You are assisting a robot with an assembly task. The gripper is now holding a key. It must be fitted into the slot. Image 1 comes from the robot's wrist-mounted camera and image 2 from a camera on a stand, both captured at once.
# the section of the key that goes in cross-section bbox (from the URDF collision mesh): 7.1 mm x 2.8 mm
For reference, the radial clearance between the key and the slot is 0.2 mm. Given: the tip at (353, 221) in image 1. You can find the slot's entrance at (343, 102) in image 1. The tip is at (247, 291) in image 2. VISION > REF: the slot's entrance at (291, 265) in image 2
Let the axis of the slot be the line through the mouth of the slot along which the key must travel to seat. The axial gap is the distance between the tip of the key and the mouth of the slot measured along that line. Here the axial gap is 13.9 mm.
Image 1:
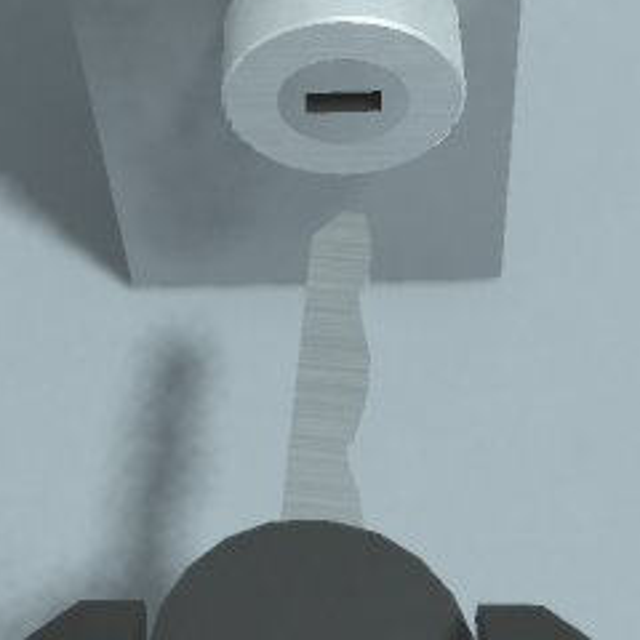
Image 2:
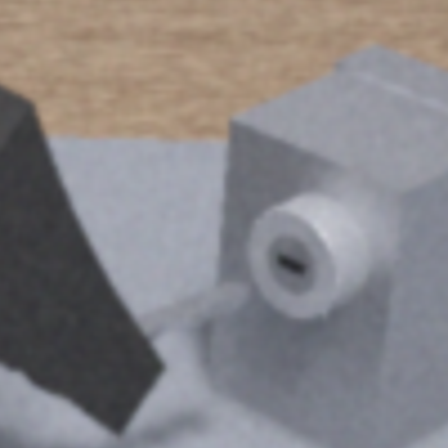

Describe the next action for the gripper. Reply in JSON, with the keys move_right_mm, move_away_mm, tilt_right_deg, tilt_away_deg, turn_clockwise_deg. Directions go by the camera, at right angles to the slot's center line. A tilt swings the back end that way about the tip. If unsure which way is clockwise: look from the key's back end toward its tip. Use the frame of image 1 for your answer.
{"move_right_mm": -0.6, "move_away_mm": -0.7, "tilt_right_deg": 6, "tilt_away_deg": 0, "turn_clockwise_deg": -2}
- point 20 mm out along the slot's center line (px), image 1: (348, 272)
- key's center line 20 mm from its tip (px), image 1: (335, 415)
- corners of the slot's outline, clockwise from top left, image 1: (304, 93), (380, 90), (381, 110), (306, 113)
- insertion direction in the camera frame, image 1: [0.03, -0.72, 0.69]
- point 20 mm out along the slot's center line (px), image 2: (225, 297)
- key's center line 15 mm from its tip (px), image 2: (191, 313)
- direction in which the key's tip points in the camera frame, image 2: [0.84, -0.34, 0.42]
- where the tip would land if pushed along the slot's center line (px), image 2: (293, 269)
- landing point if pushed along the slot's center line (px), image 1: (349, 106)
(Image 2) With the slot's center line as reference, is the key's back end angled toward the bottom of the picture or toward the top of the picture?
up
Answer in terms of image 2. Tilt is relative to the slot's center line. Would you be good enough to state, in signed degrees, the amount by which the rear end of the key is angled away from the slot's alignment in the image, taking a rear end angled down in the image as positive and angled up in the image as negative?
-4°
